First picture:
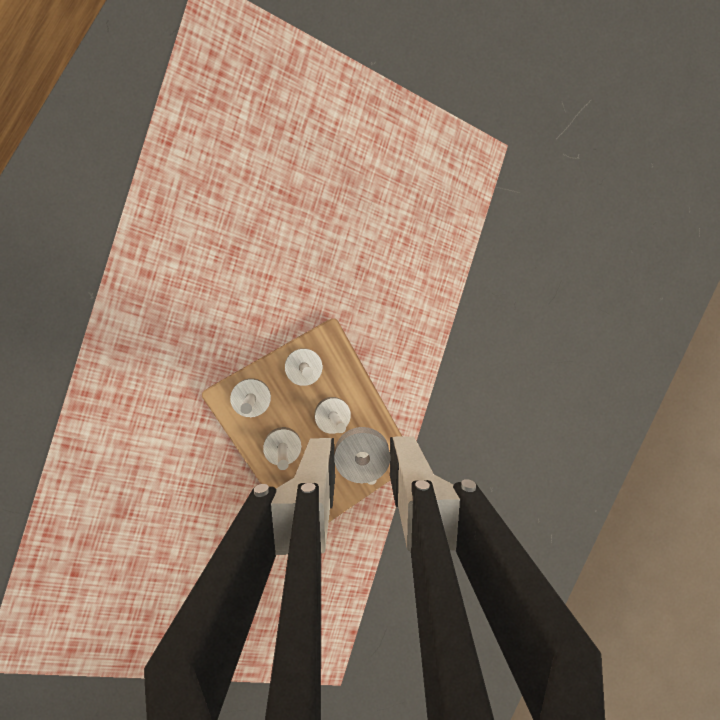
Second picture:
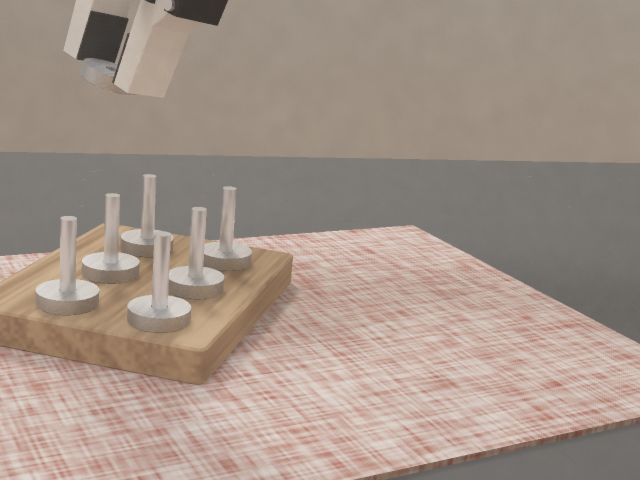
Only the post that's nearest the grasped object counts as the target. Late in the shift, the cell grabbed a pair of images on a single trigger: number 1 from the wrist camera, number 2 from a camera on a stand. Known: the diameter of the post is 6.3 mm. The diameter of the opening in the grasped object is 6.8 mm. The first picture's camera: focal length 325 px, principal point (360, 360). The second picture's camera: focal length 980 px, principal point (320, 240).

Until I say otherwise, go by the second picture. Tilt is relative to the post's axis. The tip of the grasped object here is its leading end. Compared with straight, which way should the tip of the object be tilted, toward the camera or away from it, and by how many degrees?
Toward the camera, 5°

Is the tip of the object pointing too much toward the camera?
No

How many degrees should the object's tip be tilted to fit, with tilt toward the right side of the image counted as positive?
15°

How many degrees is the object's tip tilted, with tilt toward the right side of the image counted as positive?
-15°

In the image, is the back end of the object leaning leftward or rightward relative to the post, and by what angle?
Rightward, 15°

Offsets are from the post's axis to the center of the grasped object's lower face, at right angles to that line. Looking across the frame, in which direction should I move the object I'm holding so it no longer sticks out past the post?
To the right.

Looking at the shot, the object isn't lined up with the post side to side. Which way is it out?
Left

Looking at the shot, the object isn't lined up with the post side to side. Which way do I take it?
Right
